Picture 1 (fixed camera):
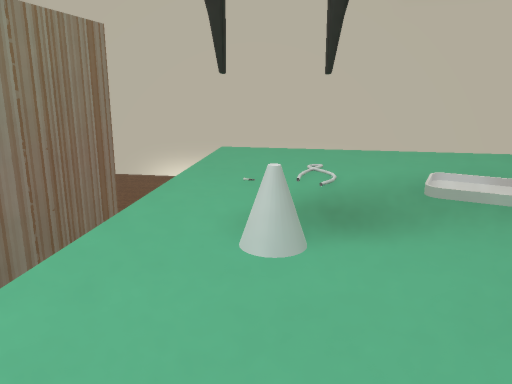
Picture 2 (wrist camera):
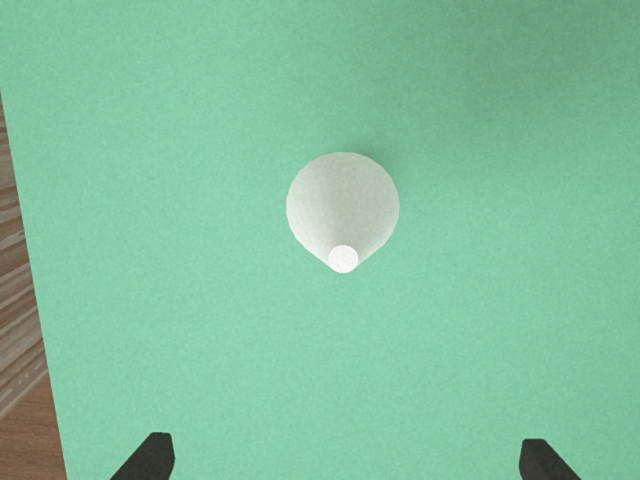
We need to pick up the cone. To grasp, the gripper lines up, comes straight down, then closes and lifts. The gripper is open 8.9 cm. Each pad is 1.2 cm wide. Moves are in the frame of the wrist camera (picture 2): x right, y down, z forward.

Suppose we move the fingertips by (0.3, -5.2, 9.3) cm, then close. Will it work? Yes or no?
Yes
